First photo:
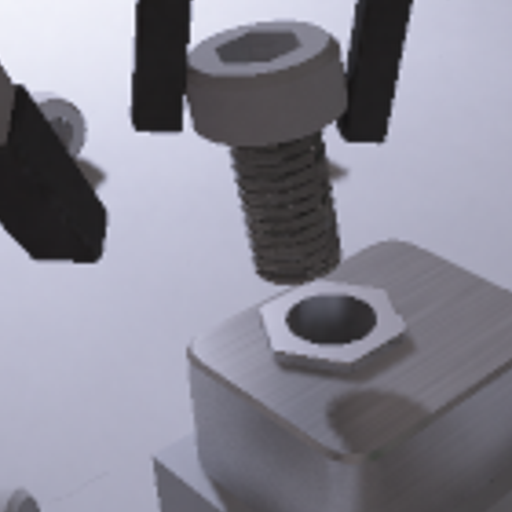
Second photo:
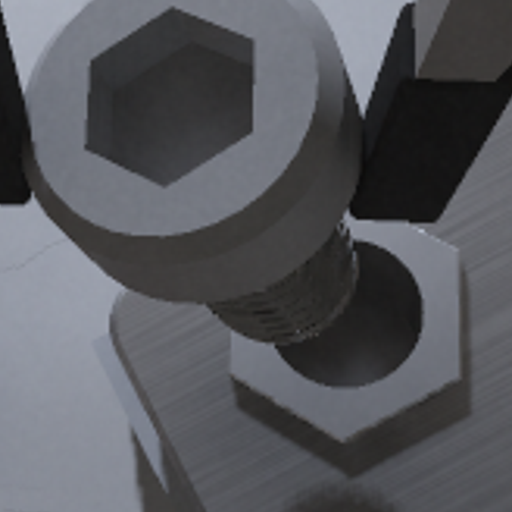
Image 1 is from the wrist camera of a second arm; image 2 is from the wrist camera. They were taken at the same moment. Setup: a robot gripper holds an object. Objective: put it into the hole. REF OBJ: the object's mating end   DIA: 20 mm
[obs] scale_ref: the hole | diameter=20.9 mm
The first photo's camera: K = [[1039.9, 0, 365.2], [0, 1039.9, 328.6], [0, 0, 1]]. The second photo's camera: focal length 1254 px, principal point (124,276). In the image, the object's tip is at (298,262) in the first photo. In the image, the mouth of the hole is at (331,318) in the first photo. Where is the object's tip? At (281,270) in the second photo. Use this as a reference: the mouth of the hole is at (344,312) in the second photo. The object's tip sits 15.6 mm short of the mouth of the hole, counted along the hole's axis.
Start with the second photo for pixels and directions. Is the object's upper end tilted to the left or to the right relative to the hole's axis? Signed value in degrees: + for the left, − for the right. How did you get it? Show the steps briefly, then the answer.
Leading end at (281,270)
30 mm back along its center line: (221,176)
If it were straight, that would be at (257,179)
The difference has a component of 35.1 px to the left
At about 9.78 px/mm, that's 35.1 / 9.78 = 3.6 mm
Its upper end leans asin(3.6 / 30) = 7° that way, so its leading end points to the right
Final answer: 7
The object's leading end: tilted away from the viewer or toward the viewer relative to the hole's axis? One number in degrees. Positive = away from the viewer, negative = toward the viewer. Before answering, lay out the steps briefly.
If it were straight, the object would be seen about 19° from end-on
It's seen about 22° from end-on
Its upper end leans 22 - 19 = 3° away from the viewer, so its leading end points toward the viewer
Final answer: -3
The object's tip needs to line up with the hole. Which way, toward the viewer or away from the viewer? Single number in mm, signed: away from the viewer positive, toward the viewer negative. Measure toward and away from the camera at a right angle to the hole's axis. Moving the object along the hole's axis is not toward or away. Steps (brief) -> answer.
The second photo: leading end at (281,270), hole at (344,312)
The first photo: leading end at (298,262), hole at (331,318)
Let g be the gap along the axis, d the offset away from the second photo's camera, and s the offset to the right in the second photo
s ≈ -6.8 mm
In the second photo it looks 6.0 mm out along the axis: 0.28 g + 0.96 d + 0.07 s = 6.0
In the first photo it looks 12.3 mm out along the axis: 0.82 g + 0.51 d + 0.24 s = 12.3
Solving: g = 15.6 mm, d = 2.2 mm
Final answer: -2.2
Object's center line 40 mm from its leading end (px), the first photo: (266,90)
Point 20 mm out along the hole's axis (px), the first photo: (330,242)
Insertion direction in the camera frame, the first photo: [-0.01, 0.82, 0.58]
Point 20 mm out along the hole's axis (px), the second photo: (338,265)
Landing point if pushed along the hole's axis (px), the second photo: (291,306)
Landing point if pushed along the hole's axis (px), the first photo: (300,321)
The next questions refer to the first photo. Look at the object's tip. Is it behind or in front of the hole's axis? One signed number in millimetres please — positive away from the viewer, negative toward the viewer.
-0.8
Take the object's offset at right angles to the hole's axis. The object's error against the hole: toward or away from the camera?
Toward
